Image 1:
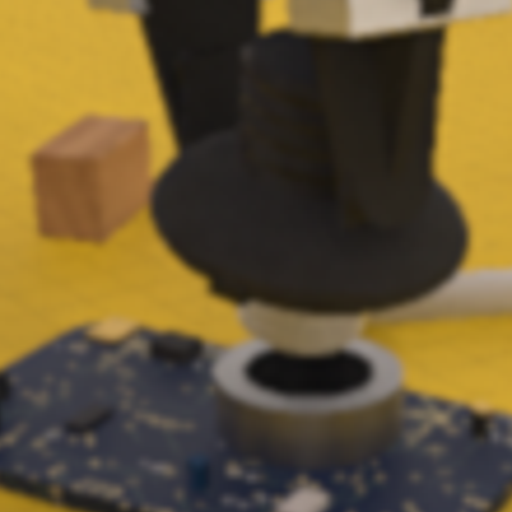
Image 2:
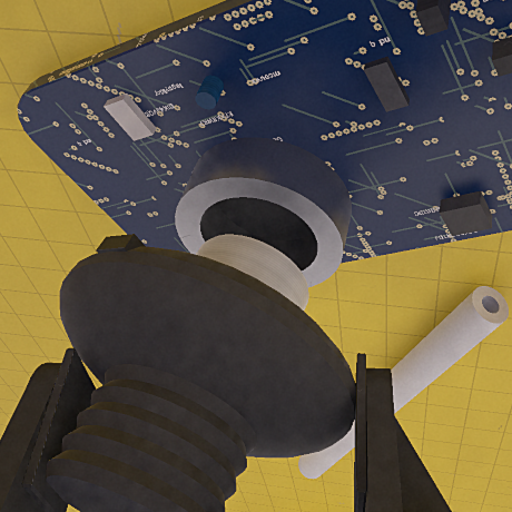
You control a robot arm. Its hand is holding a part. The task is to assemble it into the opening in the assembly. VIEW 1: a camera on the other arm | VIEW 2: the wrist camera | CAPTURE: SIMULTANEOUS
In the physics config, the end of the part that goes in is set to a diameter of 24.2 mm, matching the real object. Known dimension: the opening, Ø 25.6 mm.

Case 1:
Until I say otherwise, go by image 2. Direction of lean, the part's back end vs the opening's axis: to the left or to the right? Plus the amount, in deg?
9° left

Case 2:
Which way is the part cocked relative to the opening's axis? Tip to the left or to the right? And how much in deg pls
9° right

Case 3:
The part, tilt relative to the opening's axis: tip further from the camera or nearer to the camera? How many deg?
3° nearer

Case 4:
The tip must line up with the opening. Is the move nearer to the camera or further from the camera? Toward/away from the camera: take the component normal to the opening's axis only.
further
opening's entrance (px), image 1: [309, 370]
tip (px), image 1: [299, 320]
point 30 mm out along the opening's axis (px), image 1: [309, 216]
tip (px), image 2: [255, 273]
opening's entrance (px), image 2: [258, 239]
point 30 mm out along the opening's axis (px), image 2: [219, 362]
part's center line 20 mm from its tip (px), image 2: [210, 356]
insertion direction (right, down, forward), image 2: [0.15, -0.75, 0.65]
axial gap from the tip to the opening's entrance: 9.8 mm
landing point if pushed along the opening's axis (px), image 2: [266, 237]
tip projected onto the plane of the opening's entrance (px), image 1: [300, 368]
